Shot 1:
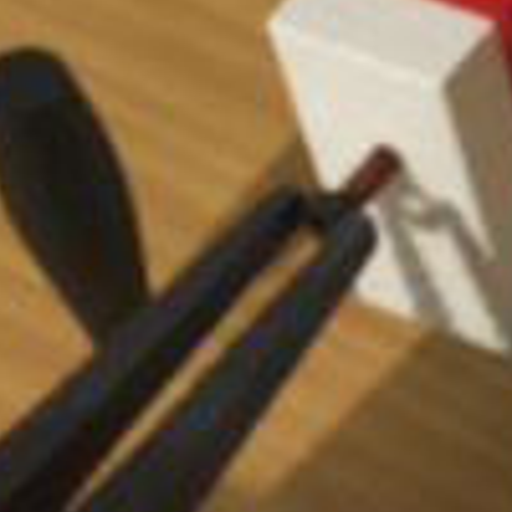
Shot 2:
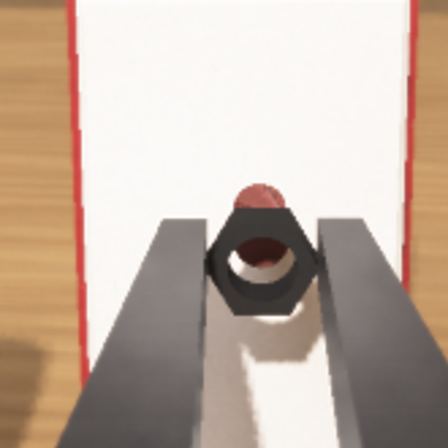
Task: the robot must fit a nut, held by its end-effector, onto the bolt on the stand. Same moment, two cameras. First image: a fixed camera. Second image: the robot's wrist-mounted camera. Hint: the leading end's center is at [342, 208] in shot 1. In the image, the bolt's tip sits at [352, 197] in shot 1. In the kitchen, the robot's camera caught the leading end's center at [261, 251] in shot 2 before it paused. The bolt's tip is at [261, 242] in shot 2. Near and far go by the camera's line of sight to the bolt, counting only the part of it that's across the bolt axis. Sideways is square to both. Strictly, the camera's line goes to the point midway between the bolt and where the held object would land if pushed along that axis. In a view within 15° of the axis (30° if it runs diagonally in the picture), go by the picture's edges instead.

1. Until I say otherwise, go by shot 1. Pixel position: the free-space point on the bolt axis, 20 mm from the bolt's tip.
[282, 276]
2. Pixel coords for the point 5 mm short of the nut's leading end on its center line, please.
[325, 228]
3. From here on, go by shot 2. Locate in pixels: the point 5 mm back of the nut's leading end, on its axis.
[262, 269]
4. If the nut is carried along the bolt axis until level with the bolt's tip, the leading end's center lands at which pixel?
[261, 242]
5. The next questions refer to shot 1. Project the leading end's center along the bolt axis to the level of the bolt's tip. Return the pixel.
[352, 197]
